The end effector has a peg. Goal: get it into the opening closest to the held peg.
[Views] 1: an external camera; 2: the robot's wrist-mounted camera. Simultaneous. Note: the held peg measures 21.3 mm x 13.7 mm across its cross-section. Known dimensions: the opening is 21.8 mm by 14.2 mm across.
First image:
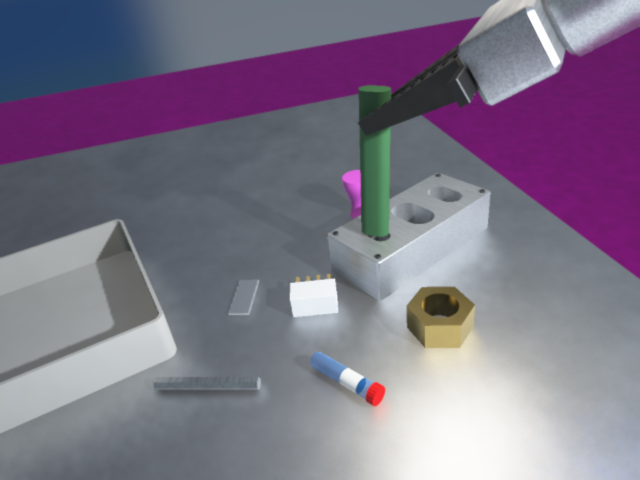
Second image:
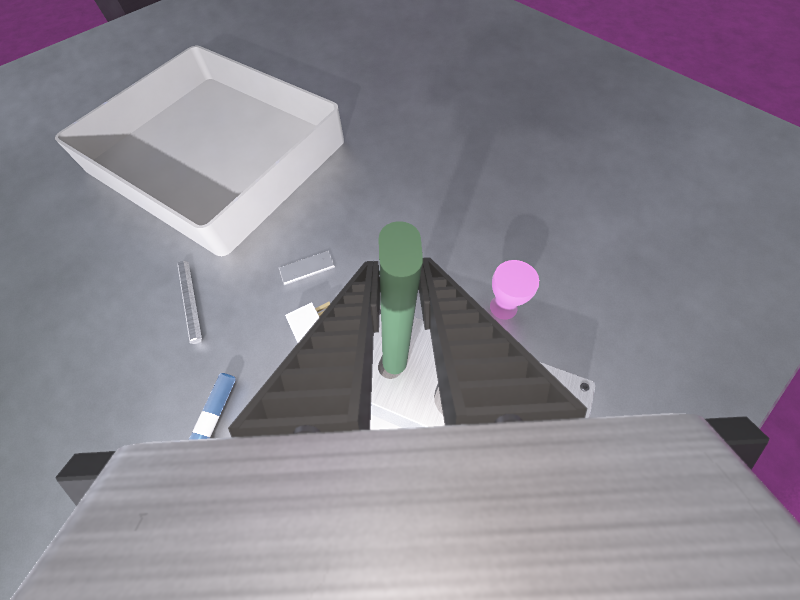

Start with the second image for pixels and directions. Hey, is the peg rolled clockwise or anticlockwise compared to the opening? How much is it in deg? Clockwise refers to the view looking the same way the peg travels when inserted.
anticlockwise, 25°
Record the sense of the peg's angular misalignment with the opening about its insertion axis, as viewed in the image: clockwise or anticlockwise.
anticlockwise
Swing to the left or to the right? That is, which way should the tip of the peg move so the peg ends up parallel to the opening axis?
right
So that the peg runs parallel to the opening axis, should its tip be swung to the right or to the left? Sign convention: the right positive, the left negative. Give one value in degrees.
3
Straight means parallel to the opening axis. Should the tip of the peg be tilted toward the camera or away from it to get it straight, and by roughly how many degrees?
Toward the camera, 2°
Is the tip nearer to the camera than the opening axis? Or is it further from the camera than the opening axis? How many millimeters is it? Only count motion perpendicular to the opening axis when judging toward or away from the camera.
further, 2 mm
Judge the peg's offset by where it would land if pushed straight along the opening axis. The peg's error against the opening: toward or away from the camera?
Away
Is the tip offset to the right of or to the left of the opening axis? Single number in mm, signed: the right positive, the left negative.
1
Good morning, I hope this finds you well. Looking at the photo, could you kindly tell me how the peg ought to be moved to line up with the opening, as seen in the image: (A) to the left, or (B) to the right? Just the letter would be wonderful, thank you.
A
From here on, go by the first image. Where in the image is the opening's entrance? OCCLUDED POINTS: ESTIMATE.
x=377, y=234
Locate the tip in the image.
x=375, y=231
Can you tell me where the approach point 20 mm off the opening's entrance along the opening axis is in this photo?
x=376, y=211
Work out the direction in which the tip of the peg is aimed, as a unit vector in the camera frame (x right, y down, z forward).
[0.06, 0.85, 0.53]
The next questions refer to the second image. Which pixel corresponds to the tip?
x=394, y=355
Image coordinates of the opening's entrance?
x=393, y=360
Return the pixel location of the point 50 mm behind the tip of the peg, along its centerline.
x=396, y=320
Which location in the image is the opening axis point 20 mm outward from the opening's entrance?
x=391, y=347
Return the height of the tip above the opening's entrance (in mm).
2 mm
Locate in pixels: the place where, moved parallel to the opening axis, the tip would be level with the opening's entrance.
x=394, y=356
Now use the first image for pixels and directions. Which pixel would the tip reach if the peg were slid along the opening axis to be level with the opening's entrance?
x=375, y=233
